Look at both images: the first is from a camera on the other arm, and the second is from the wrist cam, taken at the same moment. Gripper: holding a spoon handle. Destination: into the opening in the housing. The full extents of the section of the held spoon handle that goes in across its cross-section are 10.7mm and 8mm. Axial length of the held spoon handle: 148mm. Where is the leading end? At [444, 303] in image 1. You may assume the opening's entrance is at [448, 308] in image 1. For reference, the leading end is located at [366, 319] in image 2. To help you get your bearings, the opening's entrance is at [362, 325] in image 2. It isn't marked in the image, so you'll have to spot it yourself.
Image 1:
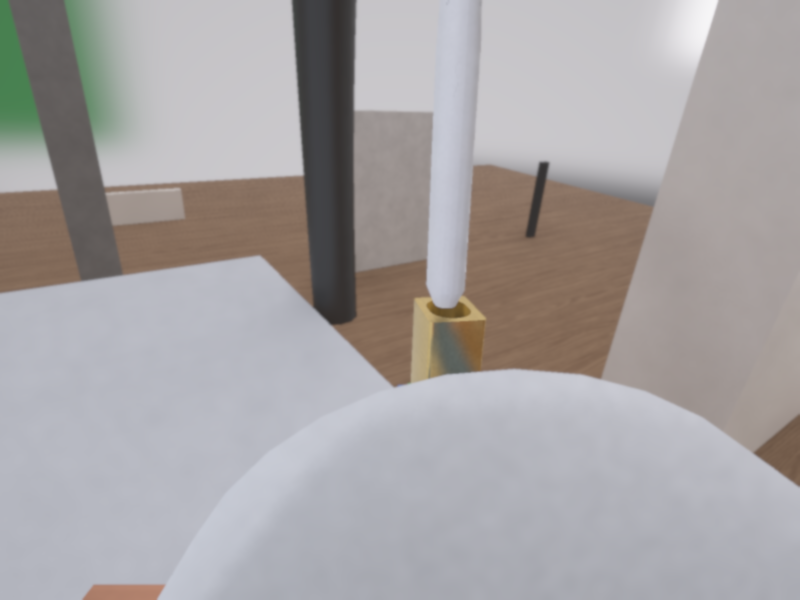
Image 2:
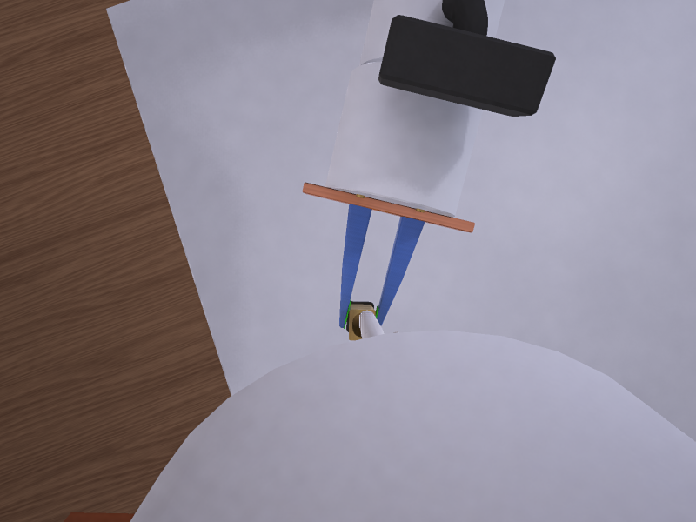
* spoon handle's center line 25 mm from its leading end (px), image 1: [450, 195]
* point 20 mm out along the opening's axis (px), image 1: [453, 227]
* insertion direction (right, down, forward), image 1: [-0.03, 0.94, 0.35]
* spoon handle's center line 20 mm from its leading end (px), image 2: [368, 325]
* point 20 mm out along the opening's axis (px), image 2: [363, 330]
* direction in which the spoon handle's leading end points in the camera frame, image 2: [0.00, 0.01, 1.00]
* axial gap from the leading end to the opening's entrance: 2.6 mm
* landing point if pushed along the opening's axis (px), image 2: [366, 319]
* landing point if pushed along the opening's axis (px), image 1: [443, 313]
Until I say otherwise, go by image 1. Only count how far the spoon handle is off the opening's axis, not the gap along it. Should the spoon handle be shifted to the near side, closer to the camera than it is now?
No
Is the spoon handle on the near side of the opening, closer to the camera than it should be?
Yes
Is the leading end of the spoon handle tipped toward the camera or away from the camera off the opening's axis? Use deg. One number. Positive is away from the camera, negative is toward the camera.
-0.7
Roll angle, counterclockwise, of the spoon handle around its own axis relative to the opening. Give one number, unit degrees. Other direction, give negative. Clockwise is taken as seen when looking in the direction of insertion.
-0.5
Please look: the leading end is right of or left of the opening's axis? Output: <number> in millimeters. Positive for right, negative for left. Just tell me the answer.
-1.0
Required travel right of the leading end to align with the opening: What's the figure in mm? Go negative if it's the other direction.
1.0
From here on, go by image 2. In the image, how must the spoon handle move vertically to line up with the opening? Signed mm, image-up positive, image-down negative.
-3.2 mm
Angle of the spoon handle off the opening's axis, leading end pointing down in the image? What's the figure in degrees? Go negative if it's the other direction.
-0.8
